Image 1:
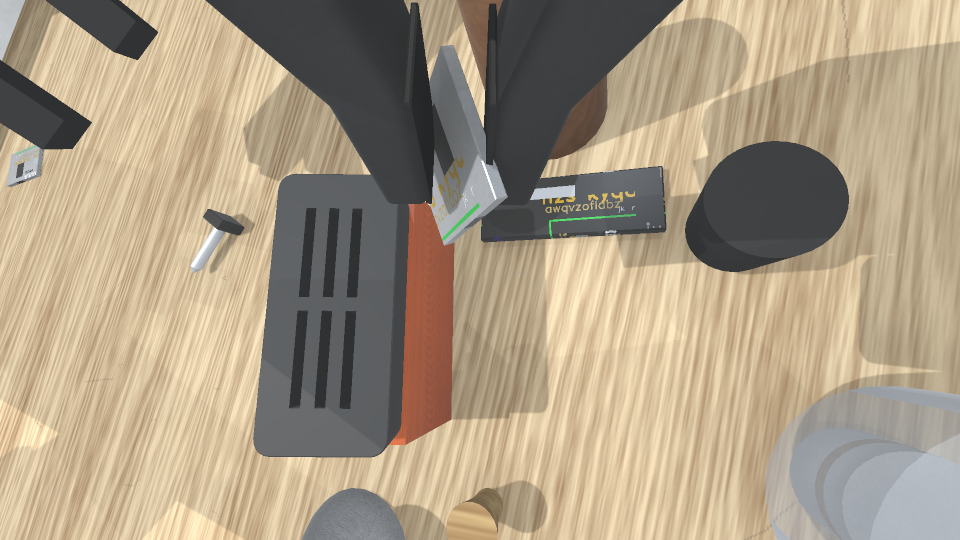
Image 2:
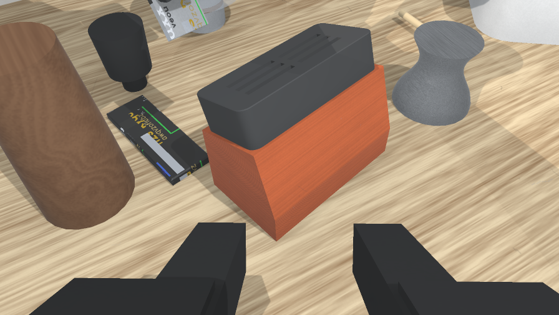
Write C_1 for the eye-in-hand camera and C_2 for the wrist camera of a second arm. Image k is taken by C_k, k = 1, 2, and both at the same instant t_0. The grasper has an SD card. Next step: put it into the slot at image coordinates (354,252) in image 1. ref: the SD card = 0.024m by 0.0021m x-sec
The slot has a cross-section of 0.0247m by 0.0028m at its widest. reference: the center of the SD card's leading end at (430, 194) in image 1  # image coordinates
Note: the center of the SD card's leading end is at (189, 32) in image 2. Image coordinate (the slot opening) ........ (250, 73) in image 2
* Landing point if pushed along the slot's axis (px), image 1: (438, 220)
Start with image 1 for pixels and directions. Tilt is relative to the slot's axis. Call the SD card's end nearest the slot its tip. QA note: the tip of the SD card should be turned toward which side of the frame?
Right
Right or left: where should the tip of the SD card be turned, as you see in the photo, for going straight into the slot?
right
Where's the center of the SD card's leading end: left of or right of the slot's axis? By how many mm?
22 mm right
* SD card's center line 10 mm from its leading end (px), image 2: (178, 9)
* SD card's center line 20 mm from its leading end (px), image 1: (453, 156)
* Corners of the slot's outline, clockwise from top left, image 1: (352, 208), (362, 208), (357, 297), (346, 297)
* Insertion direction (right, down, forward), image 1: [-0.01, 0.17, 0.99]
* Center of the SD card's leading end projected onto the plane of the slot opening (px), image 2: (204, 74)
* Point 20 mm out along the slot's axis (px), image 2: (237, 26)
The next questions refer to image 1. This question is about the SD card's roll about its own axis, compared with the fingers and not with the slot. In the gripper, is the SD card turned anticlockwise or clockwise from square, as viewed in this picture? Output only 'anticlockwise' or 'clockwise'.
anticlockwise
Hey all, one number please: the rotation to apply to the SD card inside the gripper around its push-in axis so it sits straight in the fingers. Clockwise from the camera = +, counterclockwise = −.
21°
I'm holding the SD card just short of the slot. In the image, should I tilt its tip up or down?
Down
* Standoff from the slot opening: 19 mm
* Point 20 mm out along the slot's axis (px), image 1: (326, 231)
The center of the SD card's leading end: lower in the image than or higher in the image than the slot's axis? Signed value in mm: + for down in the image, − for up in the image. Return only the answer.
-9
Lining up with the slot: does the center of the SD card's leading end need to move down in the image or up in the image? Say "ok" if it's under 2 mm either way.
Down
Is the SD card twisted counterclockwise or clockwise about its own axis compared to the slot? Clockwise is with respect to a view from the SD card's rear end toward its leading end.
Counterclockwise
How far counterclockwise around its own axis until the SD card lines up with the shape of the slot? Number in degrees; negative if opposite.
-21
